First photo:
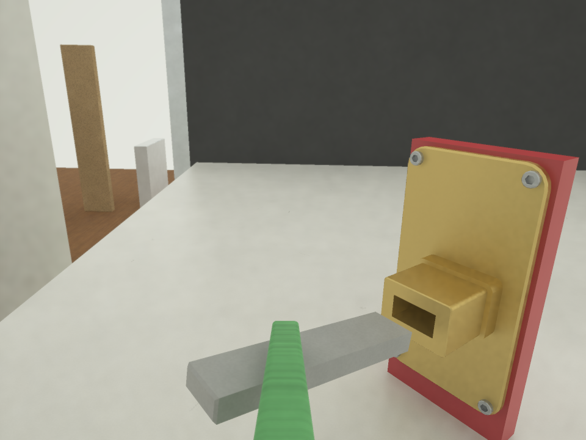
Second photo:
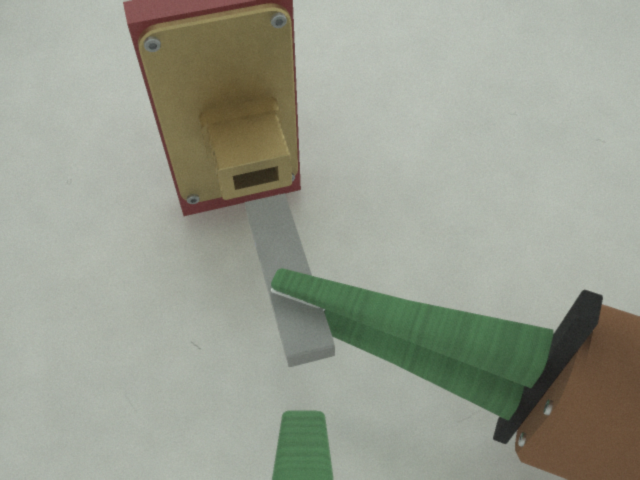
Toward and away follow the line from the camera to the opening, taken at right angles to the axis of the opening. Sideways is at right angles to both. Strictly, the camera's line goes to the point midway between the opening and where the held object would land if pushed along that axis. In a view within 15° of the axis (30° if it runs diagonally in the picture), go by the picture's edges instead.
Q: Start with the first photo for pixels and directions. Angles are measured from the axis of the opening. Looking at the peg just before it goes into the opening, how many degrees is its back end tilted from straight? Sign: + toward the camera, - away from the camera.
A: +5°
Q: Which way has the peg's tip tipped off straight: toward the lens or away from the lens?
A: Away from the lens, by 5°.
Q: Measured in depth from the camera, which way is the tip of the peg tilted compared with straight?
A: Away from the camera
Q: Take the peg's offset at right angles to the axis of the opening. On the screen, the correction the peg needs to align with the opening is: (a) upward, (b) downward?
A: (a) upward
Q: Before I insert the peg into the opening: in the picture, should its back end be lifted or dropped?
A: Dropped
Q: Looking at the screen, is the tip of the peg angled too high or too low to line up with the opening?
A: Too low
